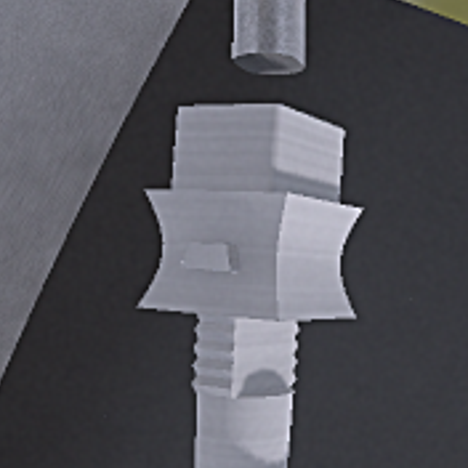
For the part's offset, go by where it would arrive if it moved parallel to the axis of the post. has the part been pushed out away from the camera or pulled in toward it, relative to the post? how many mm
pulled in toward the camera, 4 mm

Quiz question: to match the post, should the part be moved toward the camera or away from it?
Away from it

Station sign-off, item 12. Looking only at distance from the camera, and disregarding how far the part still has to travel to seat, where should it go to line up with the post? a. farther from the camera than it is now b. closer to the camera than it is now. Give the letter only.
a

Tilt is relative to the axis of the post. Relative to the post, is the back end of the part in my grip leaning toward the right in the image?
No

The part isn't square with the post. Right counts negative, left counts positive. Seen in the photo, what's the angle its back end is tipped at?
4°

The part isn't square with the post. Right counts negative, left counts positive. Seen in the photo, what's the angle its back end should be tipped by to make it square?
-4°

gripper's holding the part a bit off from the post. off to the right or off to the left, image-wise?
to the left

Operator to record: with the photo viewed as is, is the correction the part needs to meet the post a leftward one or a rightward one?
Rightward
